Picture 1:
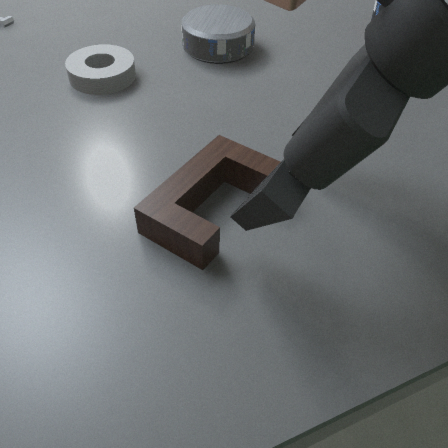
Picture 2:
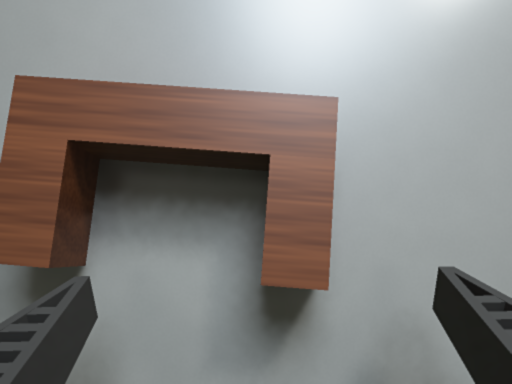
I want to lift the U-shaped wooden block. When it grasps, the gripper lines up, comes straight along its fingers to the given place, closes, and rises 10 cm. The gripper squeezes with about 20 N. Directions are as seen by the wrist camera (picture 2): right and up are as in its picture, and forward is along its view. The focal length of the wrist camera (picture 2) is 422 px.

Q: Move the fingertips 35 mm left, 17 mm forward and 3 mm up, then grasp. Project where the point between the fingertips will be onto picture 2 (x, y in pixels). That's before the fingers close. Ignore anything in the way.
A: (162, 272)

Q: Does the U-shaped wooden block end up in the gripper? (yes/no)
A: no

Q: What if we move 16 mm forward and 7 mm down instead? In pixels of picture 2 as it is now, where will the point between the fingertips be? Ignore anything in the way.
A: (262, 303)
